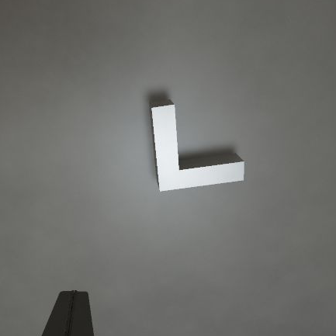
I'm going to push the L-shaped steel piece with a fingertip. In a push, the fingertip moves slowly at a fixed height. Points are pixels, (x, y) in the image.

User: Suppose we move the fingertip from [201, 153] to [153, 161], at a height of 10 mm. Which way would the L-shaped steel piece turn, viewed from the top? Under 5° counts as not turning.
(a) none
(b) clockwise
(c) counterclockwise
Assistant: a
